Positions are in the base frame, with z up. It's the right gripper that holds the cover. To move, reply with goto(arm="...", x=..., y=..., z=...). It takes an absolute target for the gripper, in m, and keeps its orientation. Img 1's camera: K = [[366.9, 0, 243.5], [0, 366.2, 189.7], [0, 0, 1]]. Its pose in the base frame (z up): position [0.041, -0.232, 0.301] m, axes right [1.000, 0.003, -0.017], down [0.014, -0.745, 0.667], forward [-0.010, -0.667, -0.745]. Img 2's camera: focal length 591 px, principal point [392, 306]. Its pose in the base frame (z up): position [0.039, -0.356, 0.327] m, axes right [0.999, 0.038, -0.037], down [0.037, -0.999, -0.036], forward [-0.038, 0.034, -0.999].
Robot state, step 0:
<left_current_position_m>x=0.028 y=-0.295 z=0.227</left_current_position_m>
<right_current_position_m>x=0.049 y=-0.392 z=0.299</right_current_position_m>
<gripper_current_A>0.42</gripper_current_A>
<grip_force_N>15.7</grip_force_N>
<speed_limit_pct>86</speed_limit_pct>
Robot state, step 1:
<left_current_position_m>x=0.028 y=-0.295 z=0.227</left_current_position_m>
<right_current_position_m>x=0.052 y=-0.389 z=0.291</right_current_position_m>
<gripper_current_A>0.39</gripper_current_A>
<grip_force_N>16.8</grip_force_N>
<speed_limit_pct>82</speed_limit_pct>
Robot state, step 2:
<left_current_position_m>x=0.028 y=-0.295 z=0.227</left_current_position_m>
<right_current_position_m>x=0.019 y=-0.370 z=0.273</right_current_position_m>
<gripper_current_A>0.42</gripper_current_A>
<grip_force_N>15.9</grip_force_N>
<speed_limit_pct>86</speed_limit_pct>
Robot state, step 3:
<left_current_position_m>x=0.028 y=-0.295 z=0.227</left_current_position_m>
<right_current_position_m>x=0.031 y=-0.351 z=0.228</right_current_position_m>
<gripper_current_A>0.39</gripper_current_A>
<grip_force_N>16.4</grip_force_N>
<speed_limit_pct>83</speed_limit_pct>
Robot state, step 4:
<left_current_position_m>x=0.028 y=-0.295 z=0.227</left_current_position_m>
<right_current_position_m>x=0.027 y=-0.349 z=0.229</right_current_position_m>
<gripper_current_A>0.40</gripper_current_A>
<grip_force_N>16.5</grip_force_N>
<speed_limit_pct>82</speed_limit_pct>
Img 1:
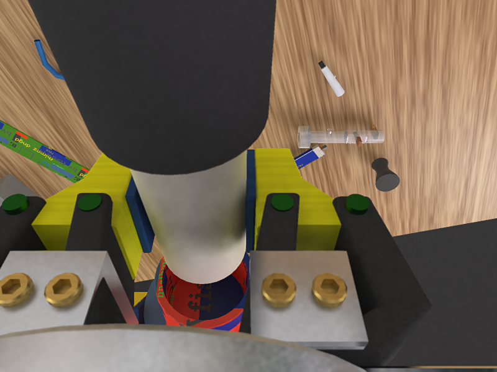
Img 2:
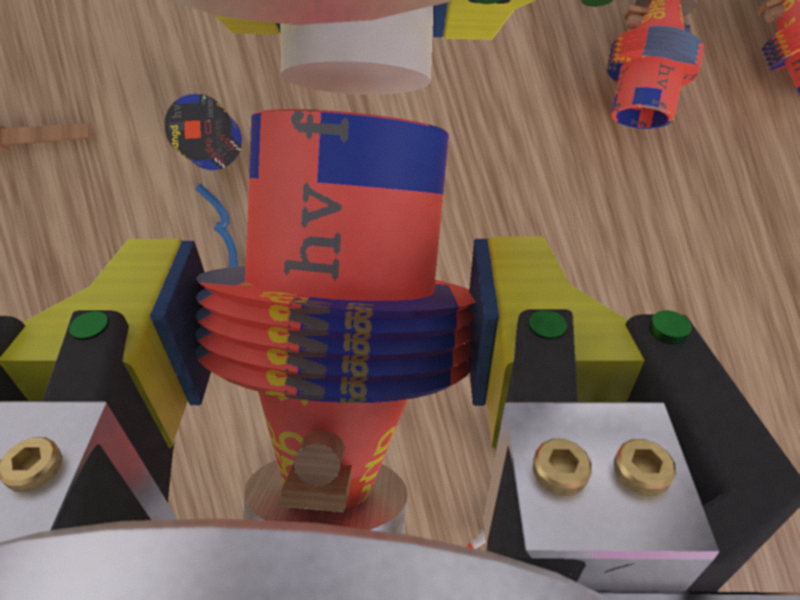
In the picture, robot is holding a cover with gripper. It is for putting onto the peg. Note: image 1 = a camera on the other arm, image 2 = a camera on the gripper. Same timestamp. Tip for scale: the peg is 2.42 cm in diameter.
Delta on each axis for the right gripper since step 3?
x=-0.004 y=0.002 z=0.001

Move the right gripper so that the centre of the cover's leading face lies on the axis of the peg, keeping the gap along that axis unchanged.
goto(arm="right", x=0.027, y=-0.348, z=0.223)

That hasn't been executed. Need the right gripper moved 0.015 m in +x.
goto(arm="right", x=0.042, y=-0.349, z=0.229)

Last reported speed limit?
82%
